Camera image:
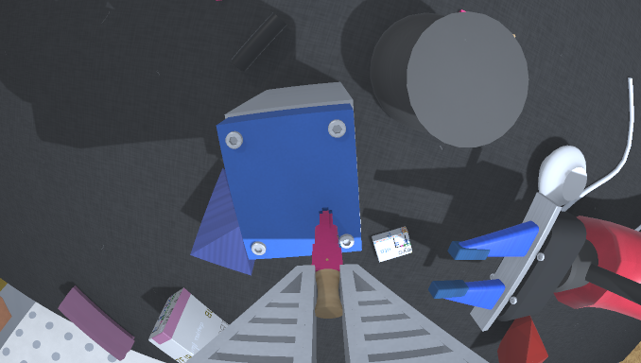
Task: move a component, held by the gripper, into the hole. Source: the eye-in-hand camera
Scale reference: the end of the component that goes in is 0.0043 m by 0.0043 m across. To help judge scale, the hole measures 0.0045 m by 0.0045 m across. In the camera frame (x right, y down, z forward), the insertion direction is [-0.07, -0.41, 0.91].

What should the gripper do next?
Twist the component 4.8 degrees counterclockwise, as seen from its tail end. Then guide it straight in.
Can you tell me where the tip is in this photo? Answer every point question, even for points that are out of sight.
(325, 215)
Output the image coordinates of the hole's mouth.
(325, 213)
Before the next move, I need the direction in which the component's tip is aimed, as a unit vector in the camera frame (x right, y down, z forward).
[-0.07, -0.41, 0.91]
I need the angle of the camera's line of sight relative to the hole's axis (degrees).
29.0
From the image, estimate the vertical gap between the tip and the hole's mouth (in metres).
0.0018
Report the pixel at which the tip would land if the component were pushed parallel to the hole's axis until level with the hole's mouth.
(325, 213)
